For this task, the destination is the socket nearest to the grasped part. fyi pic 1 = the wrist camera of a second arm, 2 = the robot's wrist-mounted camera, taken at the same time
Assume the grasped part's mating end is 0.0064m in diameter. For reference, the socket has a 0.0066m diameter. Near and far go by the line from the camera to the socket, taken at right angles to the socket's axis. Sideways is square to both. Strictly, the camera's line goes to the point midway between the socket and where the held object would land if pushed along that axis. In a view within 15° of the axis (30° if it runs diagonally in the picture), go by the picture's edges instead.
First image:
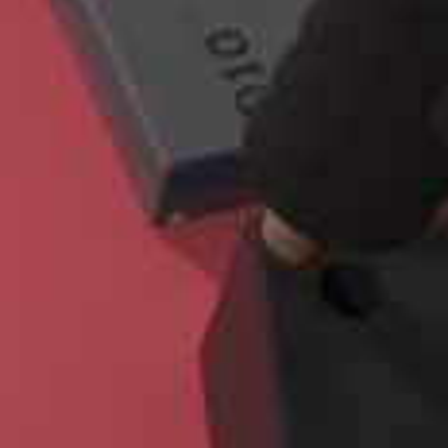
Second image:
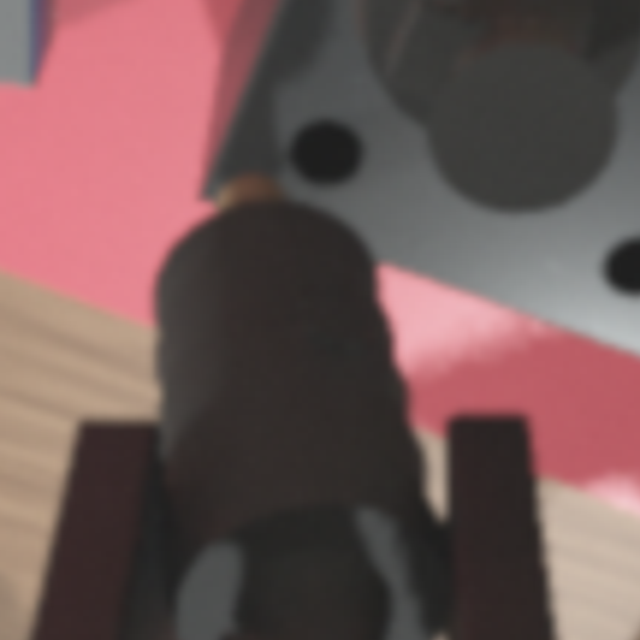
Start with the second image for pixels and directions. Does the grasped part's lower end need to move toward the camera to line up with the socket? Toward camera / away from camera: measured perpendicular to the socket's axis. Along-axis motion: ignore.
yes
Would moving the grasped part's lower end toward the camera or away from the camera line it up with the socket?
toward
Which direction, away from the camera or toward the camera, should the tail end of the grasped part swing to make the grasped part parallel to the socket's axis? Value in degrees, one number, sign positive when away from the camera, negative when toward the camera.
1.9
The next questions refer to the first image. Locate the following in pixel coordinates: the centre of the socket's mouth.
(350, 289)
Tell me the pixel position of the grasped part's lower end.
(293, 234)
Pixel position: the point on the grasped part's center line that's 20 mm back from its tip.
(361, 136)
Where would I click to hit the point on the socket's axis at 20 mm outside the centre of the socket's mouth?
(407, 177)
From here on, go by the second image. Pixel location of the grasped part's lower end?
(253, 206)
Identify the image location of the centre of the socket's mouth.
(326, 153)
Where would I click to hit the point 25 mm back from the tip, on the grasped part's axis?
(277, 367)
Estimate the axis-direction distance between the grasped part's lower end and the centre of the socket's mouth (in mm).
3 mm
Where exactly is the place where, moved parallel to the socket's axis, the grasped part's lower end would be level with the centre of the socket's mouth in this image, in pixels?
(255, 190)
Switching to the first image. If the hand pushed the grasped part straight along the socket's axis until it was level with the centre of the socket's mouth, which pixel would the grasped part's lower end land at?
(287, 248)
